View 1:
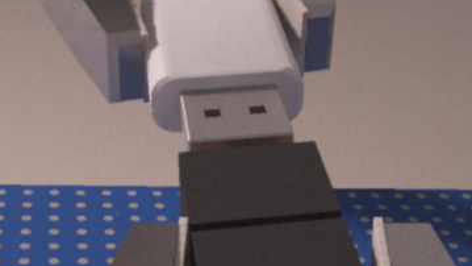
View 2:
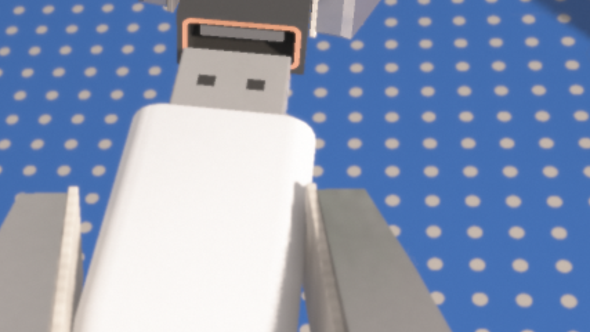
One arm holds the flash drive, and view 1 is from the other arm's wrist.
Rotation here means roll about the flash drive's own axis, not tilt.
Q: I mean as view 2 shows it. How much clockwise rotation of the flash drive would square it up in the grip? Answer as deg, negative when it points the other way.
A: 0
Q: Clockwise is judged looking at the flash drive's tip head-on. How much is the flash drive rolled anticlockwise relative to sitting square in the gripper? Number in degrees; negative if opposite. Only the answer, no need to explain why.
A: 0
